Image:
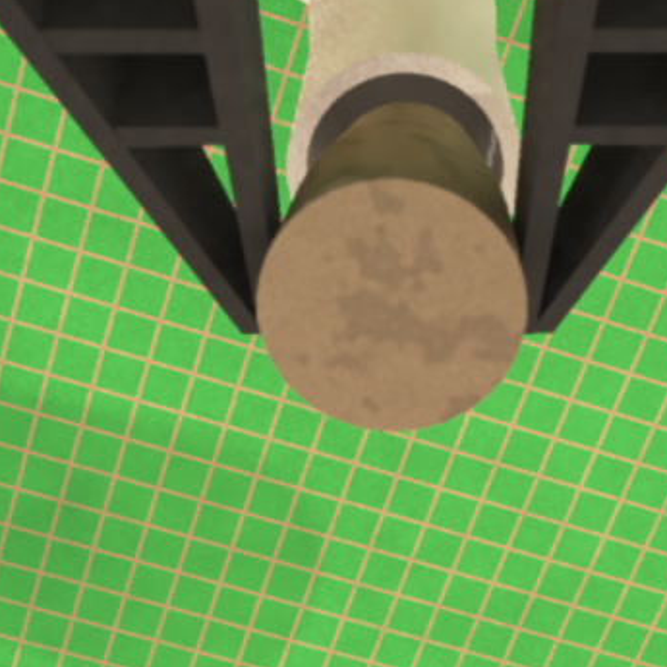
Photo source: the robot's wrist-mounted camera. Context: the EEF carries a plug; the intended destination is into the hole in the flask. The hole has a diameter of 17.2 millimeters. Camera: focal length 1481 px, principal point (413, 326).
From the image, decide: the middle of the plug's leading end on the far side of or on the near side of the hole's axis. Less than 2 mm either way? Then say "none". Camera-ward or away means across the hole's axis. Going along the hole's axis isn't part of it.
none
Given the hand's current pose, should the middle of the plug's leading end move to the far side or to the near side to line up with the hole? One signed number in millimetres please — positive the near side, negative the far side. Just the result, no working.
0.0
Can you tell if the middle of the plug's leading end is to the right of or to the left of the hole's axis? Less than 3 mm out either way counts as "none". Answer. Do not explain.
none
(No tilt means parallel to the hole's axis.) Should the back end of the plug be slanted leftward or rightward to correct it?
It should be slanted rightward.
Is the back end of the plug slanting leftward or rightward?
It slants leftward.
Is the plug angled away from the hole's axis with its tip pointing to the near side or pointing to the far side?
far side
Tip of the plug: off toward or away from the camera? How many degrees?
Away, 1.8°
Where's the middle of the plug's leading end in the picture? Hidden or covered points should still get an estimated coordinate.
(406, 175)
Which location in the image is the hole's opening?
(404, 169)
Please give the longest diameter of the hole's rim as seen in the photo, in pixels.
197
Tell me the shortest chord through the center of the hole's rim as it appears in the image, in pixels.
188
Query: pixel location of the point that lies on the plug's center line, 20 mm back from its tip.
(398, 250)
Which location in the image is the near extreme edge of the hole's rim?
(403, 72)
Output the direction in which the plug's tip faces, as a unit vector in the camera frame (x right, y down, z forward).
[0.03, -0.37, 0.93]
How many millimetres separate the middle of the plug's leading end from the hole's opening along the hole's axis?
1.4 mm
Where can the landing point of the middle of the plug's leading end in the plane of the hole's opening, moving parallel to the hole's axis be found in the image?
(406, 170)
